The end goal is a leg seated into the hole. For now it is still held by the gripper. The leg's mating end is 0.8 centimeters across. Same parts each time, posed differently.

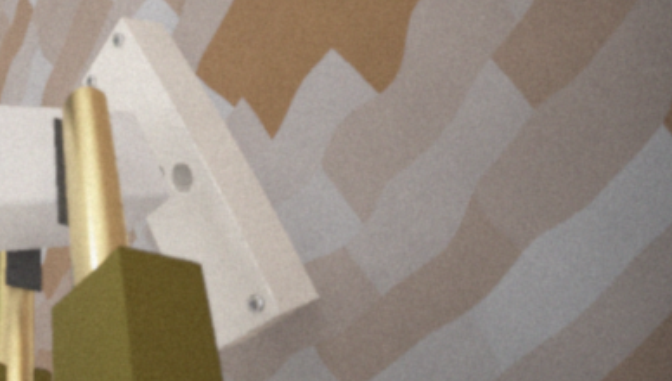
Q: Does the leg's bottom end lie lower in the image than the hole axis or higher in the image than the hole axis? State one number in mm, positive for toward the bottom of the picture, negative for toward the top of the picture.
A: -1.0
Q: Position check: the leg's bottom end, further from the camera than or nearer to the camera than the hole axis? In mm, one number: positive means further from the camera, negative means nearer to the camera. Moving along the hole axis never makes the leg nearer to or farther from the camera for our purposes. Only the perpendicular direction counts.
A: -1.5
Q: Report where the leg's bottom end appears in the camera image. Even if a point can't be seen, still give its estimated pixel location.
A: (155, 177)

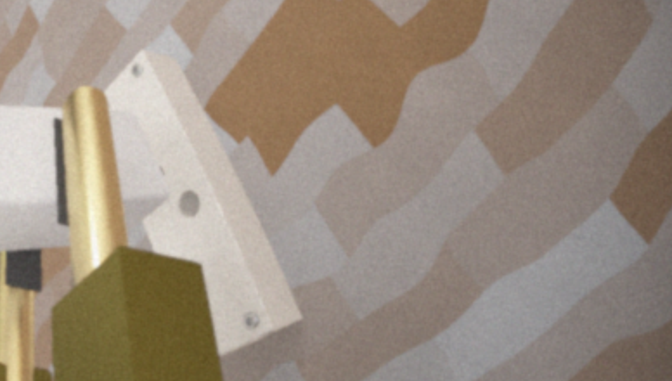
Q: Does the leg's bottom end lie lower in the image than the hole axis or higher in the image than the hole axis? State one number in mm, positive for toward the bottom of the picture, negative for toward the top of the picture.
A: -8.0
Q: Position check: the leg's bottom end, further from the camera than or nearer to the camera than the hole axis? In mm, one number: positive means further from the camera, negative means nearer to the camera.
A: -9.7
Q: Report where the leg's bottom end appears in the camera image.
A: (155, 177)

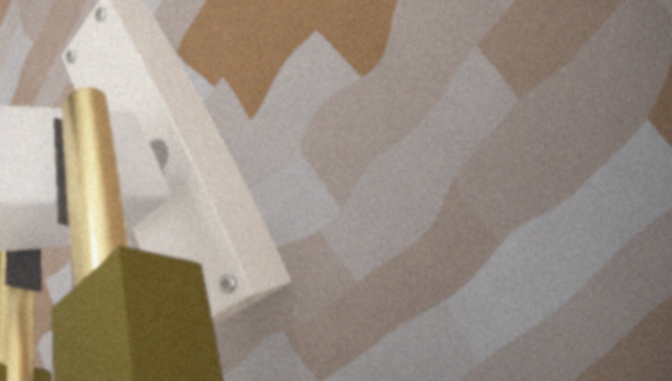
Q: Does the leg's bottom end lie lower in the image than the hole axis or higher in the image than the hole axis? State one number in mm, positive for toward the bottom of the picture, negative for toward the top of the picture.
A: 6.4
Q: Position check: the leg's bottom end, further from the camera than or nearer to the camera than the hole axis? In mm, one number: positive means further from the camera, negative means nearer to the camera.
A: -4.0
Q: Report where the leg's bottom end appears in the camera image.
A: (155, 177)

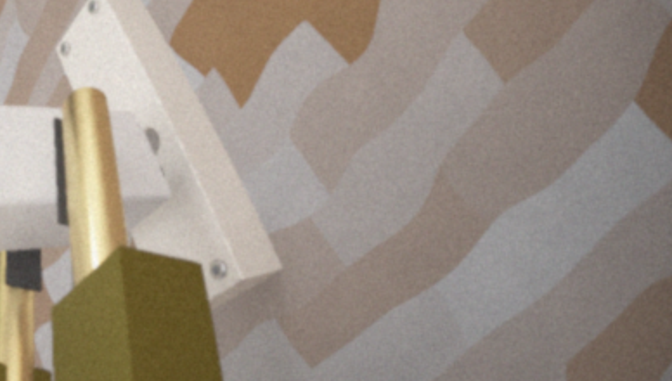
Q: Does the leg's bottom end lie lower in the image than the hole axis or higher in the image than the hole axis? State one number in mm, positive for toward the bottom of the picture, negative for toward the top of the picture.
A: 9.7
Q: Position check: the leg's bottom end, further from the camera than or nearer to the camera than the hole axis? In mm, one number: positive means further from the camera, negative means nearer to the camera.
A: -7.1
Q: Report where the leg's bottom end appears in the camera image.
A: (155, 177)

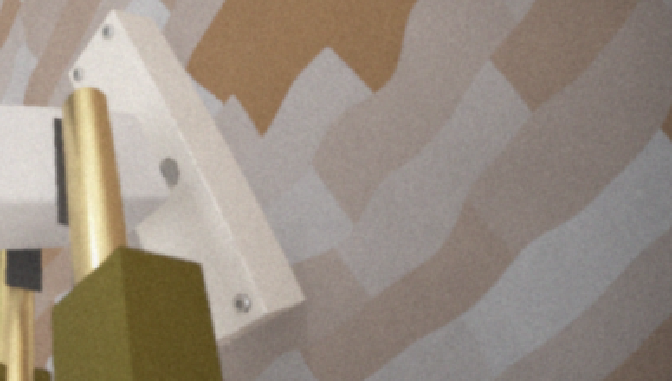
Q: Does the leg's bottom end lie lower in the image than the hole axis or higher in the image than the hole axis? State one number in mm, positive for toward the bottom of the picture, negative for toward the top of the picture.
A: 1.5
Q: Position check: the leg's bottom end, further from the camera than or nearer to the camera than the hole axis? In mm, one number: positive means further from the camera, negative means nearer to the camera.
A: -1.1
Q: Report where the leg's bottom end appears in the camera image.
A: (155, 179)

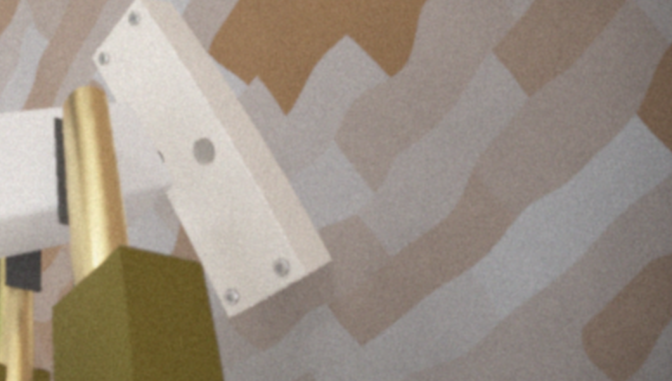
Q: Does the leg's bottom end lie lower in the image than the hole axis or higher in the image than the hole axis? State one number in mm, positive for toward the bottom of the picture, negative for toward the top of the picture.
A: 1.3
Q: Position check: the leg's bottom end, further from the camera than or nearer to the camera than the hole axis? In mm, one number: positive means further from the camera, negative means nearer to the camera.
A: -0.8
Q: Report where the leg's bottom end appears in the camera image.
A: (155, 162)
